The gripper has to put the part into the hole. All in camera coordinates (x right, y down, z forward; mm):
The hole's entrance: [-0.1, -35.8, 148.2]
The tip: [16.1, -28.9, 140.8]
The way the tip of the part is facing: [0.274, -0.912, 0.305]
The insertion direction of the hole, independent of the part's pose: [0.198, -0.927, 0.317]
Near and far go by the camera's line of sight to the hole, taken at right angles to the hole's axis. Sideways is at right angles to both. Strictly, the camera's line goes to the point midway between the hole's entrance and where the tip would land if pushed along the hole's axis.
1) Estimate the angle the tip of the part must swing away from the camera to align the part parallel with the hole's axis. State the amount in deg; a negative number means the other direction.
1

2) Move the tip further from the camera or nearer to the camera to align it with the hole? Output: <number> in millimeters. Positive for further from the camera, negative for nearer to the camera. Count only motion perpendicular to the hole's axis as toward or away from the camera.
6

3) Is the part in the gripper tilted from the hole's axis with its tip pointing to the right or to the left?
right

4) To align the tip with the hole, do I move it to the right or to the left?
left
